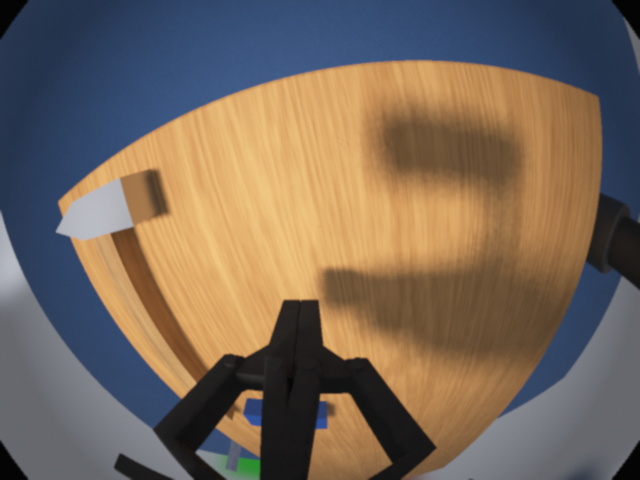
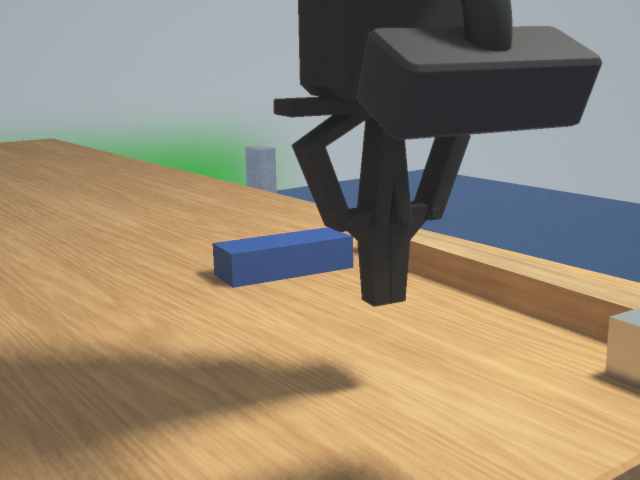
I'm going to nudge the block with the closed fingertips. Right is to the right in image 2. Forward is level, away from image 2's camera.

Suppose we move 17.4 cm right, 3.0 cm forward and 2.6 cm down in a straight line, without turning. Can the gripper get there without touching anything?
No.
